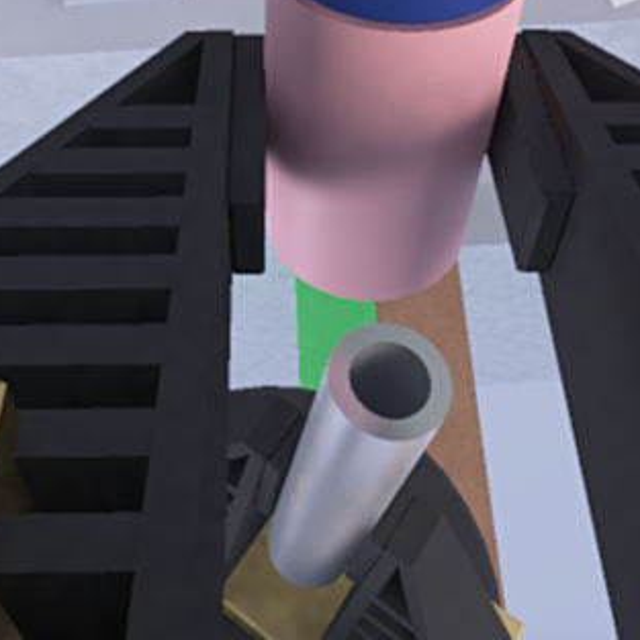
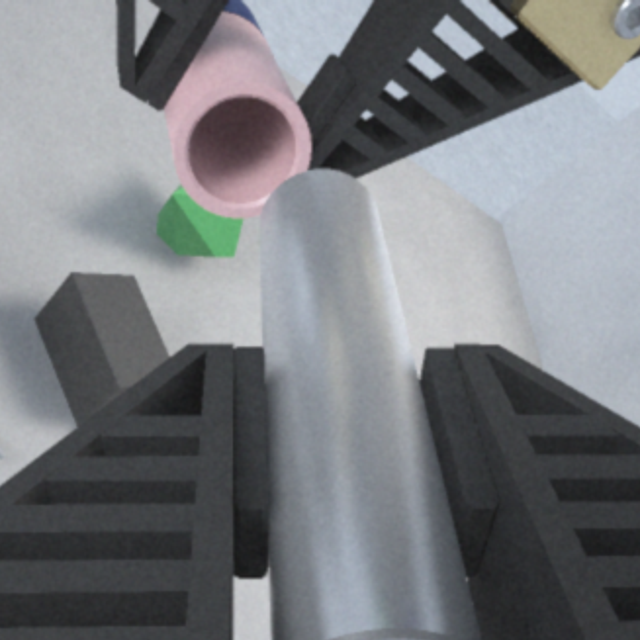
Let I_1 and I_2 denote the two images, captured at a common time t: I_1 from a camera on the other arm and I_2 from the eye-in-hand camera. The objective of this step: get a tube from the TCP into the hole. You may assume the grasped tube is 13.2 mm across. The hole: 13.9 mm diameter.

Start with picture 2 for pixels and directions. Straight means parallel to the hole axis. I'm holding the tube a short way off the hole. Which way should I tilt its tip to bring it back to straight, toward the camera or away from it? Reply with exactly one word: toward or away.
toward
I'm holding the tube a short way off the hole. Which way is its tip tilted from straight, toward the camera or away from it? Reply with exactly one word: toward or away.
away
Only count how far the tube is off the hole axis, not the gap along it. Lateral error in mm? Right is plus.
5 mm
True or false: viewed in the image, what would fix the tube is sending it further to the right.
False
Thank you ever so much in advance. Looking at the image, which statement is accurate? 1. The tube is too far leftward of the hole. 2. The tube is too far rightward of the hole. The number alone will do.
2
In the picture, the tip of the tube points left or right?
right
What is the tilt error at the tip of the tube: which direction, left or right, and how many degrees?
Right, 7.6°
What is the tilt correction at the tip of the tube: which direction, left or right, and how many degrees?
Left, 7.6°
